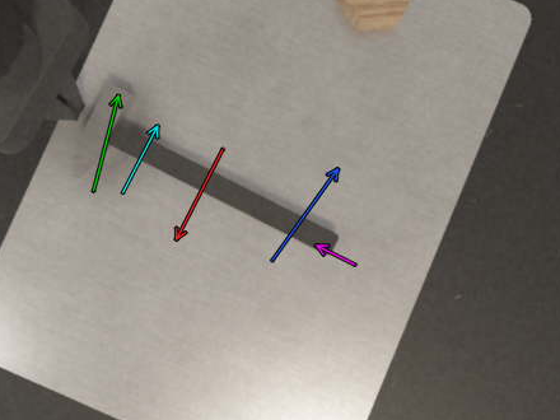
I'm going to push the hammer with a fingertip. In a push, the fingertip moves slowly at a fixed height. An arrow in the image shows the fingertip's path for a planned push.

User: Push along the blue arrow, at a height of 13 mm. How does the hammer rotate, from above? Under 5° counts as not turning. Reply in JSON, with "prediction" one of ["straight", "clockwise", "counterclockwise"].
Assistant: {"prediction": "counterclockwise"}

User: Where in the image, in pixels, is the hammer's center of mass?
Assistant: (121, 134)

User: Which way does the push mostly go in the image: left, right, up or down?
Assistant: up
